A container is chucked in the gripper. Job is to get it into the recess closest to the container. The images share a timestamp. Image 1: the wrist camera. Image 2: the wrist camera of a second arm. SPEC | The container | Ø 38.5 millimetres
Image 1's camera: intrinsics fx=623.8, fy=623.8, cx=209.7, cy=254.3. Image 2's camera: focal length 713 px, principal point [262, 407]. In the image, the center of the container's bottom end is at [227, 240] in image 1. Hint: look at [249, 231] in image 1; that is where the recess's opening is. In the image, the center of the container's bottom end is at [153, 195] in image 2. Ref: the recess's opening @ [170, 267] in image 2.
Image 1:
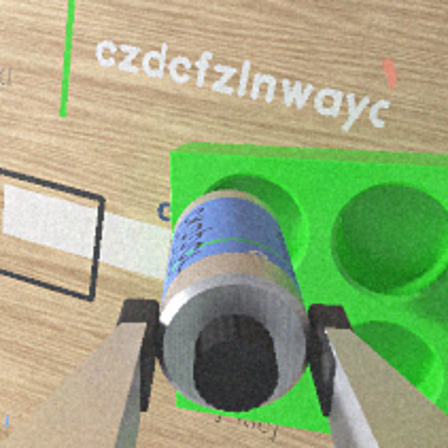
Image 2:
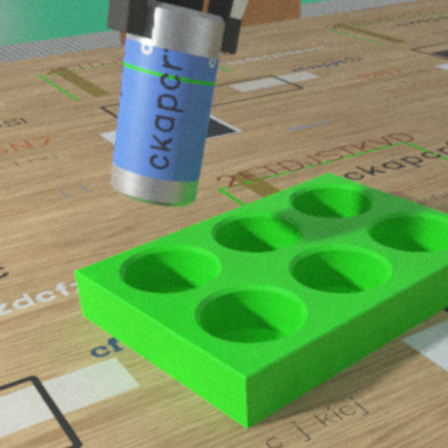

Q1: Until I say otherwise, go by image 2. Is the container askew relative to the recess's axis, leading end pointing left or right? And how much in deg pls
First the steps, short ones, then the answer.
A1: Leading end at [153, 195]
50 mm back along its center line: [169, 76]
If it were straight, that would be at [139, 76]
The difference has a component of 30.1 px right
At about 2.43 px/mm, that's 30.1 / 2.43 = 12.4 mm
Its tail end leans asin(12.4 / 50) = 14° that way, so its leading end points left
Answer: left, 14°
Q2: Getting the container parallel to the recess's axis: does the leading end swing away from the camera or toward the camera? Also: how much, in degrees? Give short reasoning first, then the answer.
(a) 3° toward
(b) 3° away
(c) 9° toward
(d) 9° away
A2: If it were straight, the container would be seen about 68° from end-on
It's seen about 77° from end-on
Its tail end leans 77 - 68 = 9° away from the camera, so its leading end points toward the camera
Answer: d
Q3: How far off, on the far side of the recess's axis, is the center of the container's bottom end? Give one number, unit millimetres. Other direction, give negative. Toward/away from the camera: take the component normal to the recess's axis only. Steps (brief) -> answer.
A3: Image 2: leading end at [153, 195], recess at [170, 267]
Image 1: leading end at [227, 240], recess at [249, 231]
Let g be the gap along the axis, d the offset away from image 2's camera, and s the offset to the right in image 2
s ≈ -4.1 mm
In image 2 it looks 32.8 mm out along the axis: 0.89 g + 0.46 d = 32.8
In image 1 it looks 7.3 mm out along the axis: 0.38 g - 0.93 d - 0.01 s = 7.3
Solving: g = 33.8 mm, d = 6.0 mm
Answer: 6.0
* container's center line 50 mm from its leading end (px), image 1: [231, 302]
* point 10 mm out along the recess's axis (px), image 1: [243, 239]
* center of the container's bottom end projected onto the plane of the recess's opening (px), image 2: [161, 262]
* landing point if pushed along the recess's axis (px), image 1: [249, 214]
